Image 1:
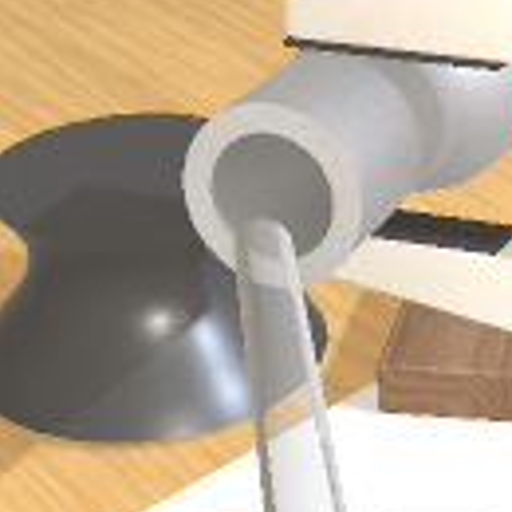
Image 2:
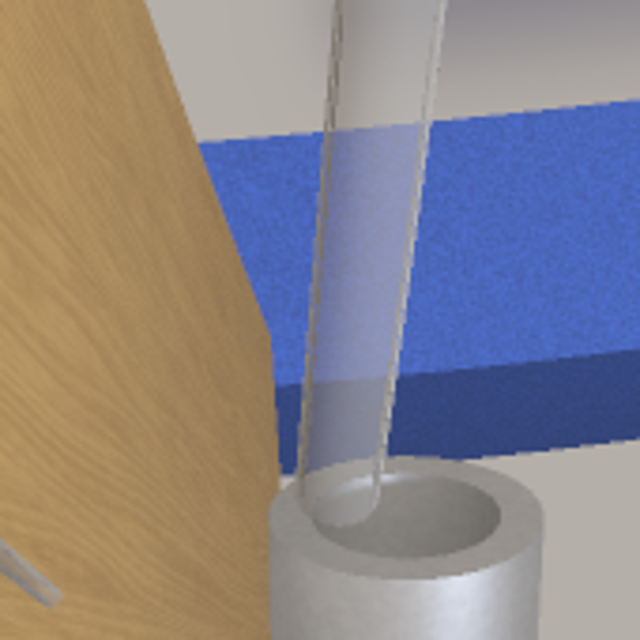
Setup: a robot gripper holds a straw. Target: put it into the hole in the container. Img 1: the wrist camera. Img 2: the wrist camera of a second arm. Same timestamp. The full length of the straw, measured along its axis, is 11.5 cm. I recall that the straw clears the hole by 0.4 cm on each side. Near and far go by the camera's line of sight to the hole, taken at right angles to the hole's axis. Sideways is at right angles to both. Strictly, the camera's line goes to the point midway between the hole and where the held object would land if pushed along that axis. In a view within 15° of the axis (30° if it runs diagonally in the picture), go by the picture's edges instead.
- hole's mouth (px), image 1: (271, 197)
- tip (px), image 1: (262, 247)
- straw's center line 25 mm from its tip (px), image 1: (275, 328)
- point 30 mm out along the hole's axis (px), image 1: (148, 305)
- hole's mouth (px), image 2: (406, 513)
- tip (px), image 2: (337, 492)
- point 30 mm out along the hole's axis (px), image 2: (410, 135)
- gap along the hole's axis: 0.002 m
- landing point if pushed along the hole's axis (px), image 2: (337, 510)
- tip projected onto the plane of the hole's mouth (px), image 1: (268, 242)
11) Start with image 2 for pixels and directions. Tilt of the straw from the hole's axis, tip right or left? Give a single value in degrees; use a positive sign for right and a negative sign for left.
-4.4
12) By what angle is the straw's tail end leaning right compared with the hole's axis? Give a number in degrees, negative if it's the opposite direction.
+4.4
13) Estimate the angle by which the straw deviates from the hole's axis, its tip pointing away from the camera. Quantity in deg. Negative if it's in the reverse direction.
+26.0
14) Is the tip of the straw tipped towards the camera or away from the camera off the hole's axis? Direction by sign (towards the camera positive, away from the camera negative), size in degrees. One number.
-26.0
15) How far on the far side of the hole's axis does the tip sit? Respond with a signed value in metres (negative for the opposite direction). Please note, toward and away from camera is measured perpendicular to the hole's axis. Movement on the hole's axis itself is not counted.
+0.001
